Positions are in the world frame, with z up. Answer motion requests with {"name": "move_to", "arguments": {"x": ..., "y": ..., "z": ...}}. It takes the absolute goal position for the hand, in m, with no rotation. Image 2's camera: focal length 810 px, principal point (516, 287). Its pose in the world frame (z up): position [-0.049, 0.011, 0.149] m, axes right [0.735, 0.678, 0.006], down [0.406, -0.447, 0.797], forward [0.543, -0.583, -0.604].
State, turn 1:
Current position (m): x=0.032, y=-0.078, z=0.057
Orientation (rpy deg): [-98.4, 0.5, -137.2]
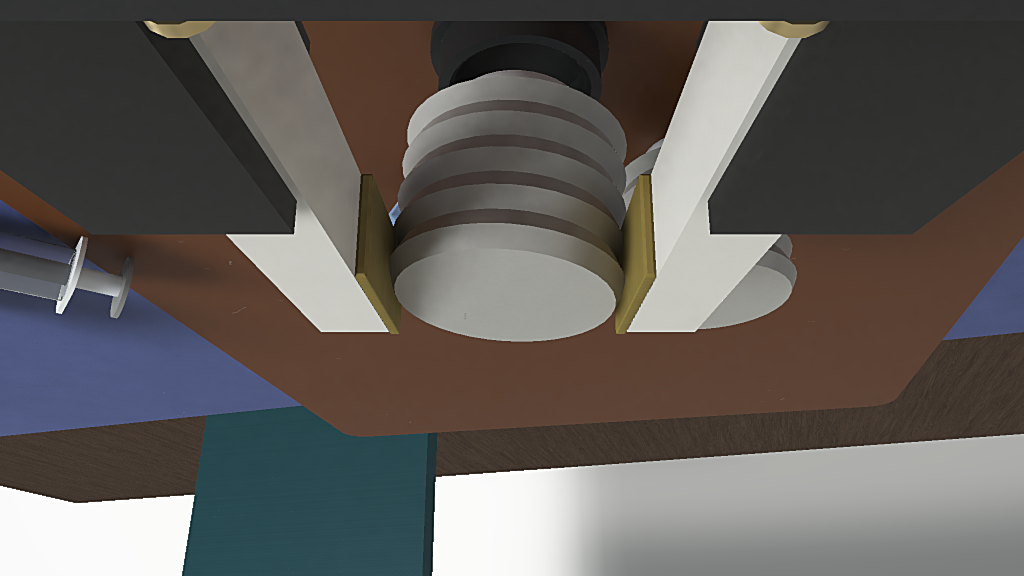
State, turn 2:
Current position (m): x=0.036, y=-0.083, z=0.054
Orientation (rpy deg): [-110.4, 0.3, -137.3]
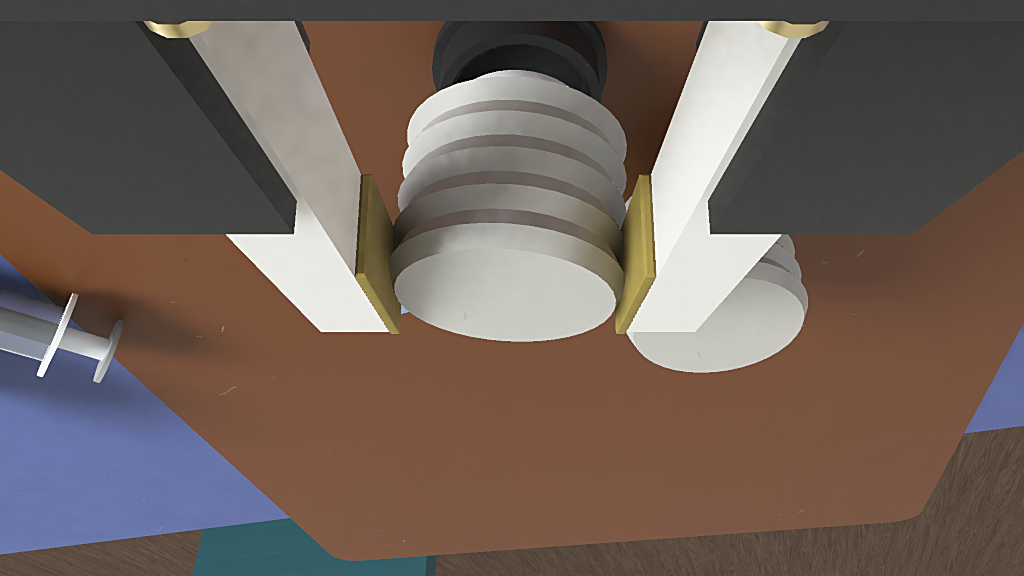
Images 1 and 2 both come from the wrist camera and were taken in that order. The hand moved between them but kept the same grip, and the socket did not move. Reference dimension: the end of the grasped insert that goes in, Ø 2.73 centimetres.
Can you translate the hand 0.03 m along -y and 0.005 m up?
{"name": "move_to", "arguments": {"x": 0.036, "y": -0.113, "z": 0.059}}
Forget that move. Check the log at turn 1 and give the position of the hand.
x=0.032, y=-0.078, z=0.057
